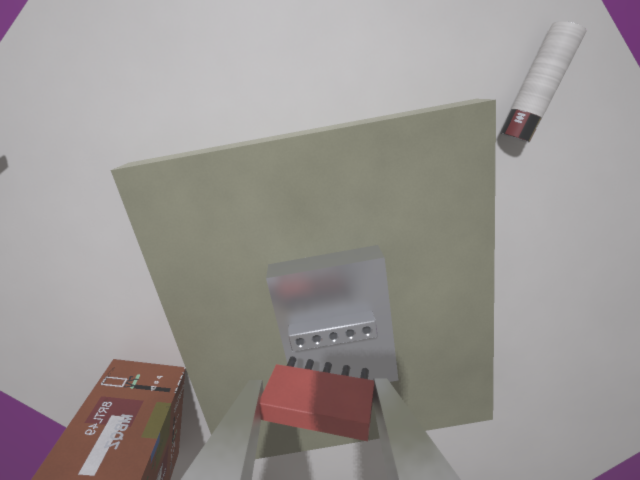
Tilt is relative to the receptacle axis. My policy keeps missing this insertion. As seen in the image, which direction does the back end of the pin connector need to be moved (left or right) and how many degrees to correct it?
Right, 16.6 degrees
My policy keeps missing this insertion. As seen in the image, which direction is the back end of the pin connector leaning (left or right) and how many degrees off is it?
Left, 16.6 degrees
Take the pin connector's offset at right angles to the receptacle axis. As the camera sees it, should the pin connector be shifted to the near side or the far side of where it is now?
the near side
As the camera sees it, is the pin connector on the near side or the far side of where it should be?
the far side
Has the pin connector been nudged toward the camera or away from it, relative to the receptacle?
Away from it
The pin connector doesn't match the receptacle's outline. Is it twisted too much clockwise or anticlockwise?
clockwise
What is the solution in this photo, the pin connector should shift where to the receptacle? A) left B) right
B
